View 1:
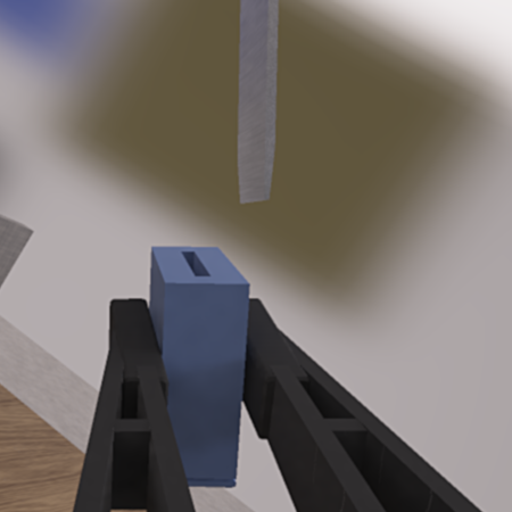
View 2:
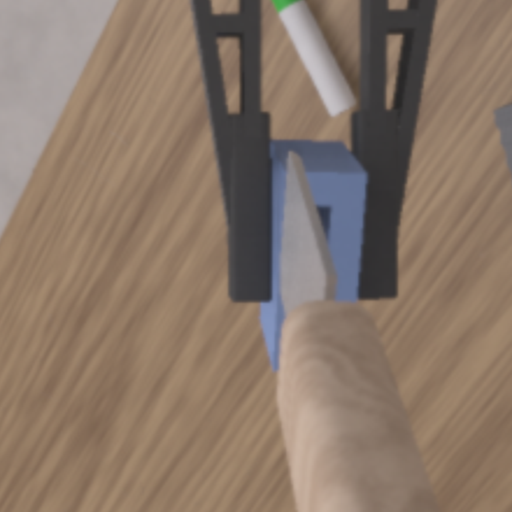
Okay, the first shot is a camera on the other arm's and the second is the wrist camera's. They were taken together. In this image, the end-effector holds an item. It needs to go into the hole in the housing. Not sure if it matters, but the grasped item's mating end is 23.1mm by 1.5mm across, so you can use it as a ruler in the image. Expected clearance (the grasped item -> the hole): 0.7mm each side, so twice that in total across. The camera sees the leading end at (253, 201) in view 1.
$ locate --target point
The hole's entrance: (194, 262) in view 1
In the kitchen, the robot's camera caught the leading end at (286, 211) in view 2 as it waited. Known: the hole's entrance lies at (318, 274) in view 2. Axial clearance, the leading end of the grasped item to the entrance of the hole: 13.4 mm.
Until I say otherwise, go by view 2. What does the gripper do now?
Tilt the item's back end 8.3° toward the top of the picture, pivoting on its leading end. Move the item 7 mm right and 14 mm toward the bottom of the picture. Then push it straight in.
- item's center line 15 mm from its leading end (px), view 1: (255, 111)
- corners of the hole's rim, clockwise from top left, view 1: (180, 251), (194, 251), (211, 276), (195, 276)
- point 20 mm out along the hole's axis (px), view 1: (199, 157)
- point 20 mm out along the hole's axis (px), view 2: (330, 302)
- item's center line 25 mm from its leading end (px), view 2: (300, 265)
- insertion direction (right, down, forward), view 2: [0.00, -0.38, 0.92]
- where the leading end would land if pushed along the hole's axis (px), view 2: (280, 196)
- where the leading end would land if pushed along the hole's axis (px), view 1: (248, 278)
